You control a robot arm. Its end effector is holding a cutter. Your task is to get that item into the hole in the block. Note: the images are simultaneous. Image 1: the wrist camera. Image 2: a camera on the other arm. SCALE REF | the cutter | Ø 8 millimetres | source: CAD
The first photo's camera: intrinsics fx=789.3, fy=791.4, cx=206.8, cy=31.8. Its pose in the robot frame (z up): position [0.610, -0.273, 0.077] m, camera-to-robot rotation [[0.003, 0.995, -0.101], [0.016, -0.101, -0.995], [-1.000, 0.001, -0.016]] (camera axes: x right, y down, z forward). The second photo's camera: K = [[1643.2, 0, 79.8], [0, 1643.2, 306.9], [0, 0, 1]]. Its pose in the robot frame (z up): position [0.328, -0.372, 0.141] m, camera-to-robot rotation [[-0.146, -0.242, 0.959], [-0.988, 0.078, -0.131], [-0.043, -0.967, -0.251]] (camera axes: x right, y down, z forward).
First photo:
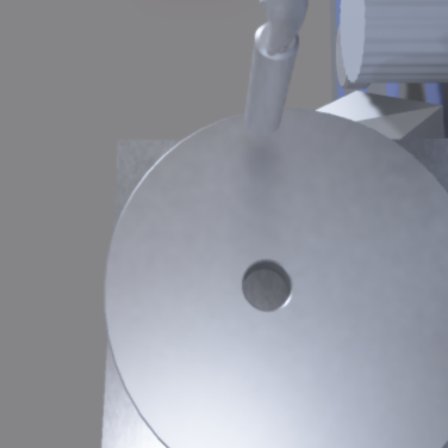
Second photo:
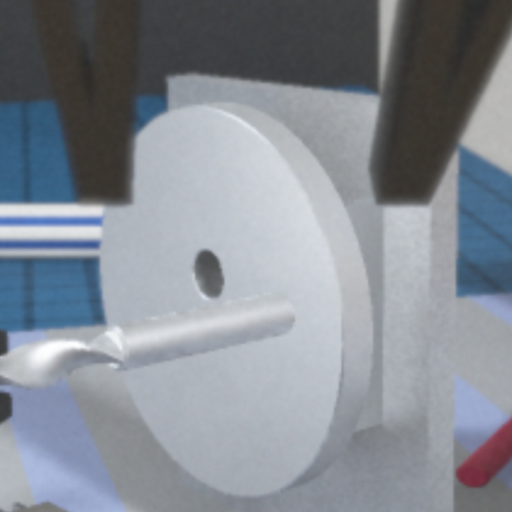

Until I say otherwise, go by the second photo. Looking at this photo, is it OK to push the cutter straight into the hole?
Not yet. Move the cutter 10 mm up in the image and 32 mm farther from the camera. Then push it straight in.
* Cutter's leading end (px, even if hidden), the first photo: (262, 120)
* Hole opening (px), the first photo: (267, 285)
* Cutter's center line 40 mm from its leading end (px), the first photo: (278, 31)
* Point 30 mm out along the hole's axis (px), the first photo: (280, 245)
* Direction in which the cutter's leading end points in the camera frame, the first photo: [-0.01, 0.49, 0.87]
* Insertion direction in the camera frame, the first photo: [-0.01, 0.51, 0.86]
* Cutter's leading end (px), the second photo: (284, 312)
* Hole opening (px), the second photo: (207, 274)
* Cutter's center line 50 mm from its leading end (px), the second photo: (51, 362)
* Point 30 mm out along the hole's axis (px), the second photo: (84, 299)
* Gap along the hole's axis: 8 mm
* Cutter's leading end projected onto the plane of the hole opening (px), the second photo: (317, 304)
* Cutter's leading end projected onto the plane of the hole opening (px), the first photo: (259, 135)
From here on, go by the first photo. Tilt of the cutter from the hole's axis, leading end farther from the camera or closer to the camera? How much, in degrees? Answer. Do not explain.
Farther, 1°
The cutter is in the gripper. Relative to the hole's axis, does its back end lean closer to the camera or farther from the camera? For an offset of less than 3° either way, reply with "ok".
ok
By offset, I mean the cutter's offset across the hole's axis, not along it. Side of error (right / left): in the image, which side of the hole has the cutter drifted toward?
Left
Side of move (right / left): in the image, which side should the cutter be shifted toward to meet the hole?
Right
